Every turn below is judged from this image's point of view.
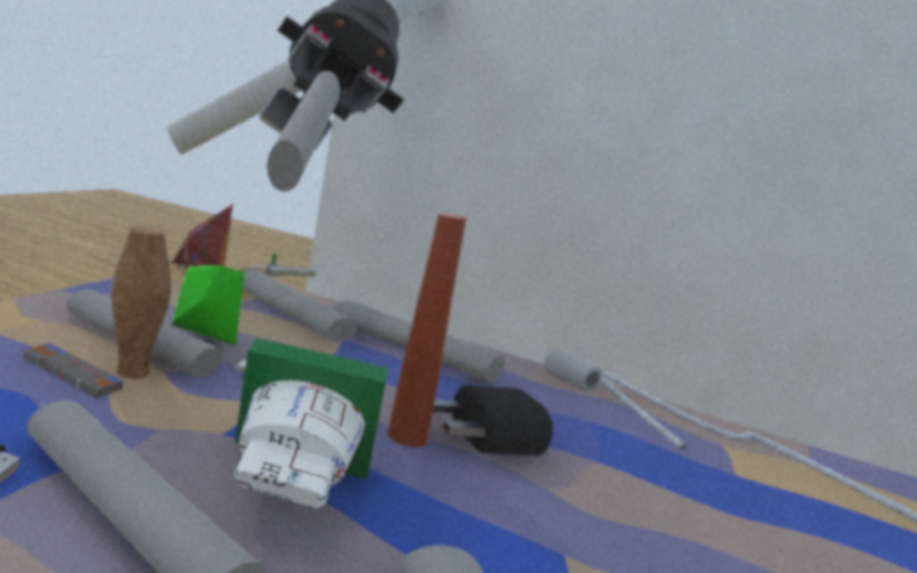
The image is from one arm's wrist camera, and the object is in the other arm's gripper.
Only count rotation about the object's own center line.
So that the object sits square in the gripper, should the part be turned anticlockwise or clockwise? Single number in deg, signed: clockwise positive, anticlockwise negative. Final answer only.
+29.6

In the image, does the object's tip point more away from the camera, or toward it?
toward
